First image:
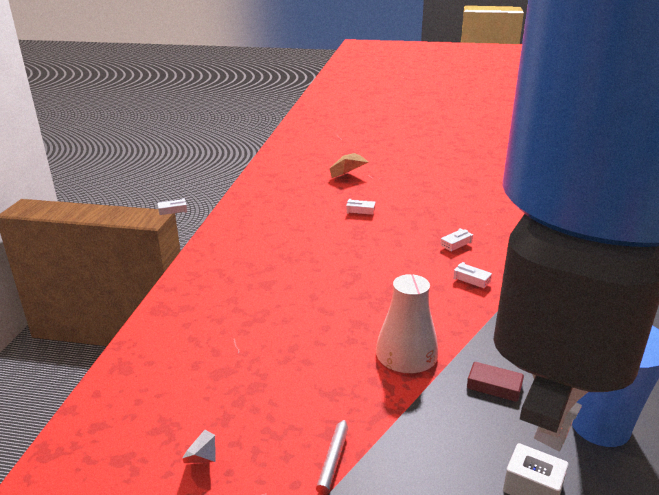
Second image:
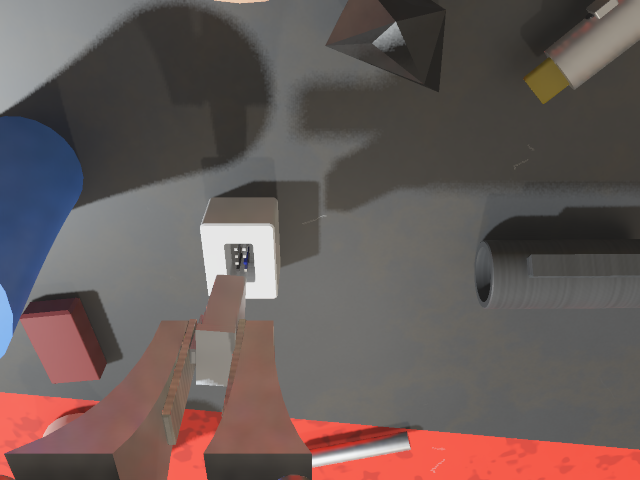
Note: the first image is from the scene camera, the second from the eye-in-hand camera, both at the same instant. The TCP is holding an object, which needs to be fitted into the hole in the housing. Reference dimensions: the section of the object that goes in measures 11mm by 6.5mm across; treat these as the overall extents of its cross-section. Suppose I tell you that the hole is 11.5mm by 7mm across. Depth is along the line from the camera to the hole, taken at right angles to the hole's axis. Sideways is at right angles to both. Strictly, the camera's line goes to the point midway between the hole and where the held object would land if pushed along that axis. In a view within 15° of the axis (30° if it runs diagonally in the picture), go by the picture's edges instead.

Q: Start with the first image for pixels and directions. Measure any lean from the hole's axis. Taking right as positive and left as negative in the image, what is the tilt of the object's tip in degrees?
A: -5°

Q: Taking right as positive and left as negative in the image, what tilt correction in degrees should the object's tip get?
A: 5°

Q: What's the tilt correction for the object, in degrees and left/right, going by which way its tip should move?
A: 5° right

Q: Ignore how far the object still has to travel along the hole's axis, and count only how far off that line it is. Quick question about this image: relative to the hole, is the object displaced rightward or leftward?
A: It's displaced rightward.

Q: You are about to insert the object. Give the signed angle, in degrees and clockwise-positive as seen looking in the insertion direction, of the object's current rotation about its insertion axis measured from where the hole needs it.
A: +5°

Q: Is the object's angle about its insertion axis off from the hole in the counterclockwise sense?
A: No.

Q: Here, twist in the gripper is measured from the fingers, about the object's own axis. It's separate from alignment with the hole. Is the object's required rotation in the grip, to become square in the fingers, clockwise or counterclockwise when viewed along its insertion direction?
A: Counterclockwise

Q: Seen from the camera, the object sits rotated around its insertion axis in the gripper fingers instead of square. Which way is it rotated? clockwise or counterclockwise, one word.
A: clockwise

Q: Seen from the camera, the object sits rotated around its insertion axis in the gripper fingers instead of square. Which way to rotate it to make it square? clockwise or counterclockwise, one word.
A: counterclockwise
